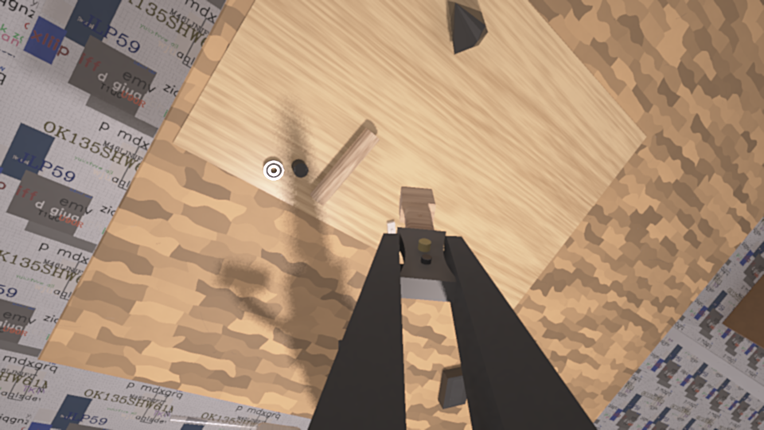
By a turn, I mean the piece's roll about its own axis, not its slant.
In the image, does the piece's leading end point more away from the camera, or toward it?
away

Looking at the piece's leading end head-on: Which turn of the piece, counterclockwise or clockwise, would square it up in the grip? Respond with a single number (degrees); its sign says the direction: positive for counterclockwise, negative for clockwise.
-3.2
